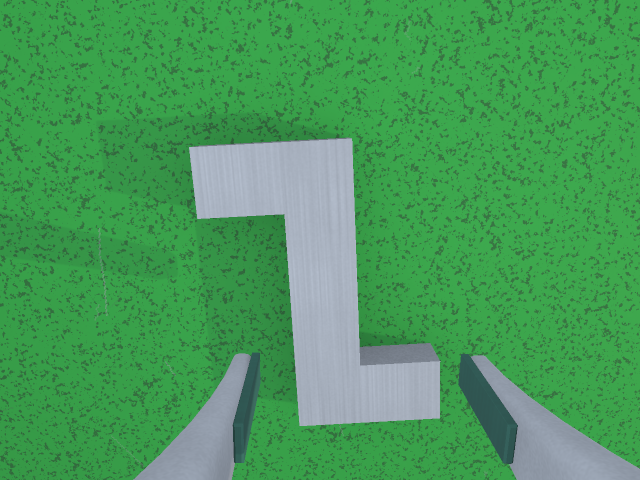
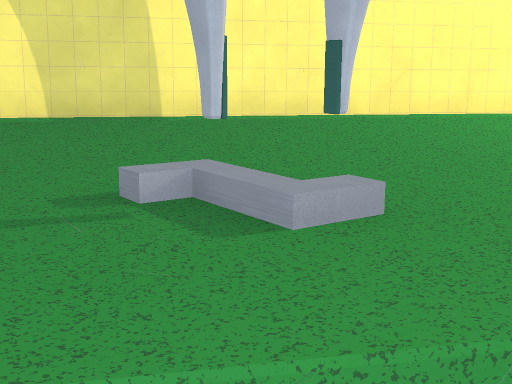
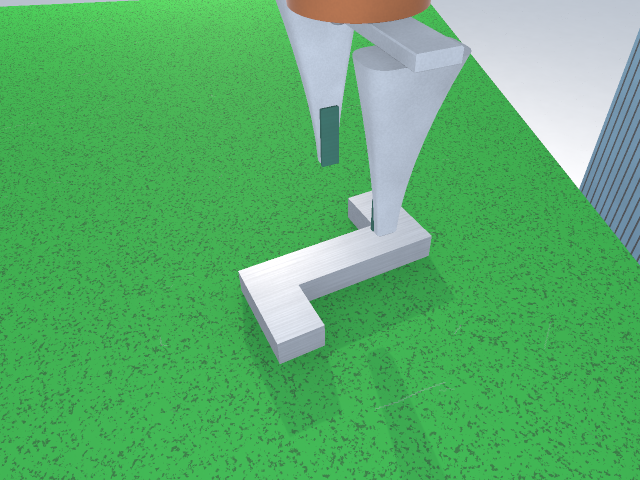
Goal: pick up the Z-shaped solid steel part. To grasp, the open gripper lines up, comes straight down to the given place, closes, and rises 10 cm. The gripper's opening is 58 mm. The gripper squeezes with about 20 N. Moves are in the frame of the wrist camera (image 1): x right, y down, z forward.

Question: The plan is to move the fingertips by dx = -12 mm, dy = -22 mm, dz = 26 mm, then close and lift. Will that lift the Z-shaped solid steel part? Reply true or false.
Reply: true

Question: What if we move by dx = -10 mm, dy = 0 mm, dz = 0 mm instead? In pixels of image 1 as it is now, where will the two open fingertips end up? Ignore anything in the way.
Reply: (224, 367) and (423, 368)

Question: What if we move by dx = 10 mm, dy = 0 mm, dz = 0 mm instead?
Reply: (293, 367) and (492, 368)

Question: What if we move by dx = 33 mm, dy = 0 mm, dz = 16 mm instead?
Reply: (367, 353) and (544, 355)

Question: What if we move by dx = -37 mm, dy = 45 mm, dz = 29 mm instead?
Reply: (165, 472) and (330, 473)

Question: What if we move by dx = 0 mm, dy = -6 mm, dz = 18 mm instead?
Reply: (267, 333) and (442, 334)
